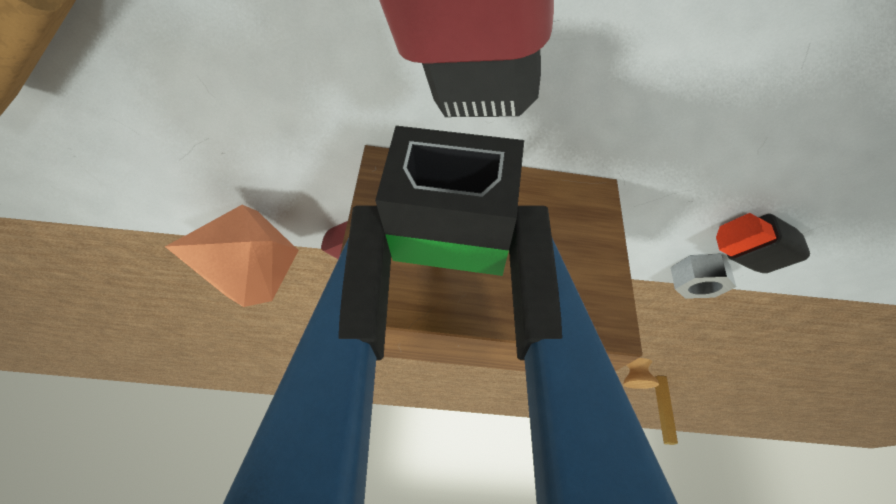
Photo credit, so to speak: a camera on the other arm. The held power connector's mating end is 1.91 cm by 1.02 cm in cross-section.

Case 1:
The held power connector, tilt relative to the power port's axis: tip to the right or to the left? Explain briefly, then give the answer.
Tip at (485, 95)
10 mm back along its center line: (477, 50)
If it were straight, that would be at (489, 49)
The difference has a component of 12.0 px to the left
At about 6.22 px/mm, that's 12.0 / 6.22 = 1.9 mm
Its rear end leans asin(1.9 / 10) = 11° that way, so its tip points to the right
=> right

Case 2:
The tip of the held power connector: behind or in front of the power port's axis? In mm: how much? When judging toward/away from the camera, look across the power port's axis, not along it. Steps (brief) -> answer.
Tip at (485, 95), power port at (452, 169)
Gap along the axis ≈ 17.7 mm
Pushed straight in, it lands at (480, 157)
Its miss has a component of 12.4 px away from the viewer
Scale that way ≈ 3.76 px/mm
Offset = 12.4 / 3.76 = 3.3 mm
=> behind, 3.3 mm

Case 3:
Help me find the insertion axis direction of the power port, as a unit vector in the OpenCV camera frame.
[0.01, 0.45, 0.89]

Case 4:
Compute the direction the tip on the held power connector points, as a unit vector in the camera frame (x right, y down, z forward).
[0.20, 0.44, 0.88]

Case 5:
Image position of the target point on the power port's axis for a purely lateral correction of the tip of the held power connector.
(452, 108)
